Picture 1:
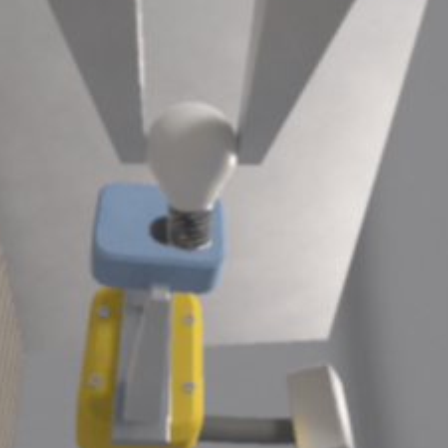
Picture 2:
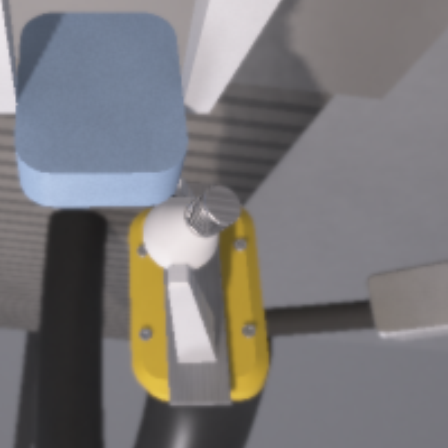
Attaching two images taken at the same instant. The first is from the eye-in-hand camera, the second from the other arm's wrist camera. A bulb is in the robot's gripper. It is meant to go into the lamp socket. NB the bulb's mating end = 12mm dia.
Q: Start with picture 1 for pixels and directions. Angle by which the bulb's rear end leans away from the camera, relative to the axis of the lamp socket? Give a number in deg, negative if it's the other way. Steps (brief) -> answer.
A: Leading end at [189, 241]
30 mm back along its center line: [191, 134]
If it were straight, that would be at [207, 156]
The difference has a component of 23.9 px further from the camera
At about 2.62 px/mm, that's 23.9 / 2.62 = 9.1 mm
Its rear end leans asin(9.1 / 30) = 18° that way, so its leading end points nearer to the camera
Answer: 18
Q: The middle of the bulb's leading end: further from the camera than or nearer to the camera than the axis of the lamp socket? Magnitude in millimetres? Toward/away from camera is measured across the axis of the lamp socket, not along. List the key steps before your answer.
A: Picture 1: leading end at [189, 241], lamp socket at [168, 230]
Picture 2: leading end at [223, 204], lamp socket at [118, 136]
Let g be the gap along the axis, d the offset away from picture 1's camera, and s the offset to the right in picture 1
s ≈ 6.6 mm
In picture 1 it looks -1.9 mm out along the axis: 0.68 g + 0.73 d - 0.02 s = -1.9
In picture 2 it looks 30.4 mm across the axis (right is positive): -0.97 d + 0.23 s = 30.4
Solving: g = 29.4 mm, d = -29.8 mm
Answer: 29.8 mm nearer
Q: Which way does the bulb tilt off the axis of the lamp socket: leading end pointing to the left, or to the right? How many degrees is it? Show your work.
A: Leading end at [189, 241]
30 mm back along its center line: [191, 134]
If it were straight, that would be at [207, 156]
The difference has a component of 18.5 px to the left
At about 4.19 px/mm, that's 18.5 / 4.19 = 4.4 mm
Its rear end leans asin(4.4 / 30) = 8° that way, so its leading end points to the right
Answer: 8 degrees right
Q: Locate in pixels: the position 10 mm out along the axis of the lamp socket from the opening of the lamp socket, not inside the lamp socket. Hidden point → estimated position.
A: [172, 209]
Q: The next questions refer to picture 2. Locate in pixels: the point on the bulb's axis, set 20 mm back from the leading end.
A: [189, 227]
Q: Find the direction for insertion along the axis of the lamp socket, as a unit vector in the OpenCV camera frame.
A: [0.01, -0.53, -0.85]
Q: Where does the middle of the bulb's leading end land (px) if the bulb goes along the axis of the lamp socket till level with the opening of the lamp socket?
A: [245, 146]
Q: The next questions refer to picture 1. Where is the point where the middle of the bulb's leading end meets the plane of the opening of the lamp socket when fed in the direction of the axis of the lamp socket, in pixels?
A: [176, 305]
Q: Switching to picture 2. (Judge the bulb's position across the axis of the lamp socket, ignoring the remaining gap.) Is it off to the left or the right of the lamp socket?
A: right
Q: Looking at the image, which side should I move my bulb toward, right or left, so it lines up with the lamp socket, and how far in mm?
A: Left, 29.9 mm
